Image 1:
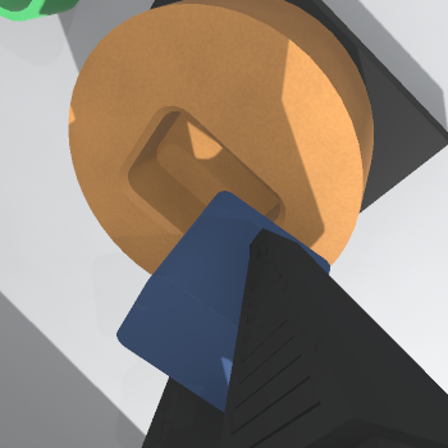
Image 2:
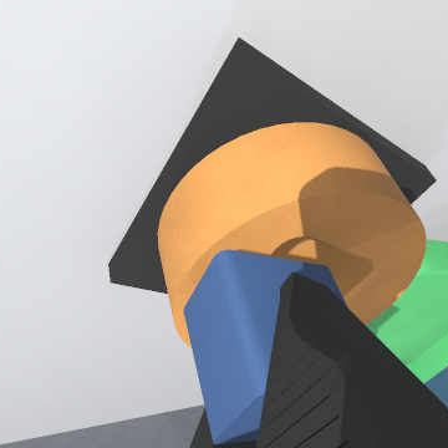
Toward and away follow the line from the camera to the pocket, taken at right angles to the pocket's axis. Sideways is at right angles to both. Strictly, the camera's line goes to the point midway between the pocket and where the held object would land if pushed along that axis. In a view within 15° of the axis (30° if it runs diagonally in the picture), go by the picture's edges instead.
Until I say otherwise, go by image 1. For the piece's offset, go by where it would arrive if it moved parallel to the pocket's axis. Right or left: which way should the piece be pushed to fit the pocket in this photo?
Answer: It should be pushed to the left.
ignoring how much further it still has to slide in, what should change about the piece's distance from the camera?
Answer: make it closer
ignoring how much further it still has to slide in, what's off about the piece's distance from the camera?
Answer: it's too far
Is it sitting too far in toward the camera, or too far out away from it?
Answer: Too far out away from it
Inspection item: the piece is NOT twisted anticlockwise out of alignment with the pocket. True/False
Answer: False
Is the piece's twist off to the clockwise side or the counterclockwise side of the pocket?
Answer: counterclockwise
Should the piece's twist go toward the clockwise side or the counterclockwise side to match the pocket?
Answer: clockwise
